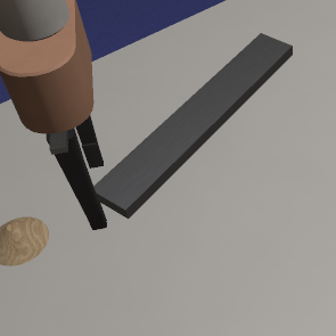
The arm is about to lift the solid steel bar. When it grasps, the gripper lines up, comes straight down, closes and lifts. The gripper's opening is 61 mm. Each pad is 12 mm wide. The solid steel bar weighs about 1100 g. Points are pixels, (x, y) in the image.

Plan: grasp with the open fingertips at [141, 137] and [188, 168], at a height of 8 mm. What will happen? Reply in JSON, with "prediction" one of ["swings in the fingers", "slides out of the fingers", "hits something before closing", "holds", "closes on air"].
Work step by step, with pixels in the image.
Way in: clear.
The fingers overlap it by 5 mm from their tips.
Width at the pads: 42 mm
Once gripped, the pads press on it about 5° from head-on.
Weight: about 1100 g
Center of mass: [202, 114], 59 mm horizontally from the middle of where it's gripped
That's more twist than the pads can resist.
Answer: {"prediction": "swings in the fingers"}
